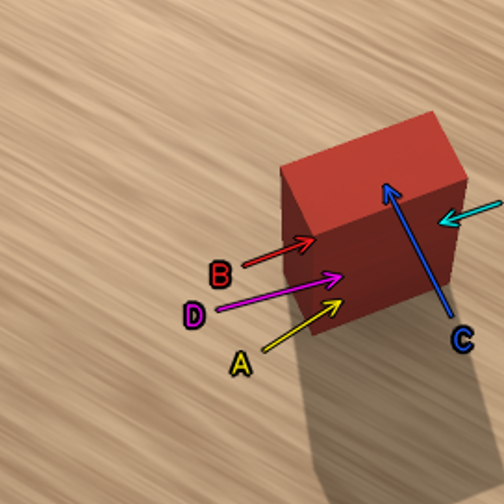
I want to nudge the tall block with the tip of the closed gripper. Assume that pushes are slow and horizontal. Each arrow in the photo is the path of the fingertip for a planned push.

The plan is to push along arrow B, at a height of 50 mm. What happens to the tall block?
It slides along with almost no turn.
